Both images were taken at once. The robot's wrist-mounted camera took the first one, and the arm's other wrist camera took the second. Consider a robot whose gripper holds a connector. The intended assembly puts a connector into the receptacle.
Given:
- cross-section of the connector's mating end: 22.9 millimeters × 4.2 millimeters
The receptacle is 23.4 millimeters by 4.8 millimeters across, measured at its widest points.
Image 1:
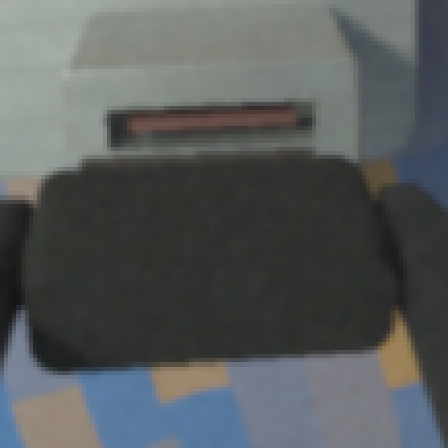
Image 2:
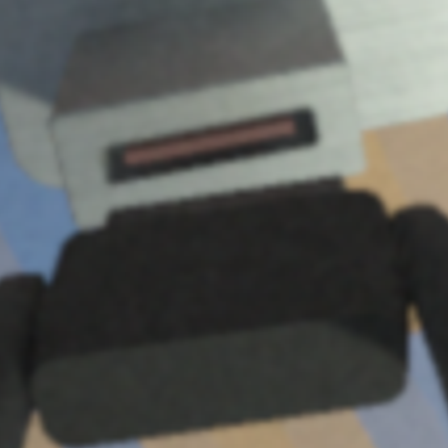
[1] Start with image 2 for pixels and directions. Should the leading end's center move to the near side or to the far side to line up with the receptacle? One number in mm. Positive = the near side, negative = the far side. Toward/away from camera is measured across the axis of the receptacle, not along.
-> 0.1
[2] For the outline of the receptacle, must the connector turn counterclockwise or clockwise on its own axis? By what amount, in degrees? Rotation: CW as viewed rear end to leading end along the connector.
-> 1 deg counterclockwise
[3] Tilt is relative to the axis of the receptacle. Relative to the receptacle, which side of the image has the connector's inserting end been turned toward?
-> Right
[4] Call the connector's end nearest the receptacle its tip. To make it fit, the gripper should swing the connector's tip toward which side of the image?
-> Left
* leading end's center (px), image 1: (199,170)
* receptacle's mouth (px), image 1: (213,124)
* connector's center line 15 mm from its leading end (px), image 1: (207,249)
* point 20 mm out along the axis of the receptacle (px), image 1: (216,205)
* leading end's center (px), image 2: (228,209)
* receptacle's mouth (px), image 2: (209,146)
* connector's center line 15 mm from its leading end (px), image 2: (223,303)
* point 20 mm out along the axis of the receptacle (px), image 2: (212,251)
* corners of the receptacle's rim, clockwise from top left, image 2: (96,147), (313,105), (321,145), (106,187)
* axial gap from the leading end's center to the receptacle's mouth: 12.9 mm
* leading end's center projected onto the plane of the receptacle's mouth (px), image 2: (224,146)
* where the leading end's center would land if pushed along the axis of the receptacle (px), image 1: (199,122)
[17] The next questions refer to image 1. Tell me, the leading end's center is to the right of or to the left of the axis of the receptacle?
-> left
